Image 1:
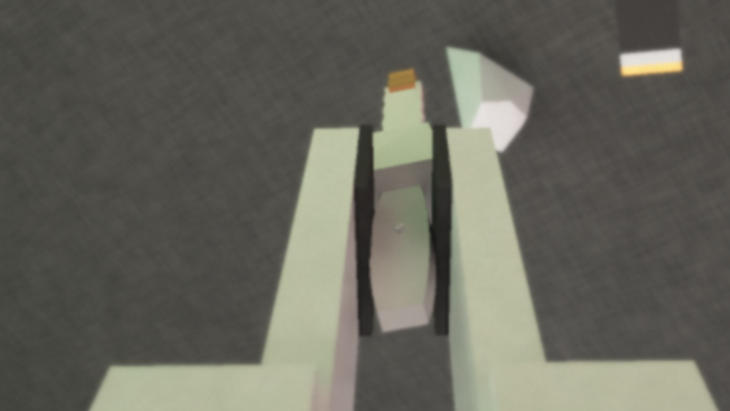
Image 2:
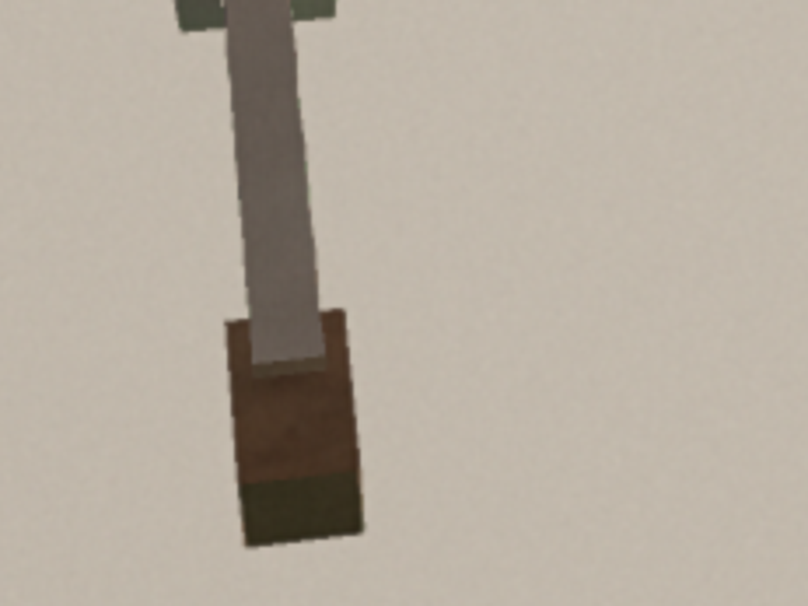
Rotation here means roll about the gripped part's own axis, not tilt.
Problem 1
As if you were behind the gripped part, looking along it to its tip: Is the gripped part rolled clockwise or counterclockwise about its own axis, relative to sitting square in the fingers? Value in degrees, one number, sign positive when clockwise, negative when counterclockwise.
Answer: -12
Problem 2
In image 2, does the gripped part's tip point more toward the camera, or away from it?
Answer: toward
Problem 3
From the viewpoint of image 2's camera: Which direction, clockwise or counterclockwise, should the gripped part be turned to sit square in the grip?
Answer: counterclockwise
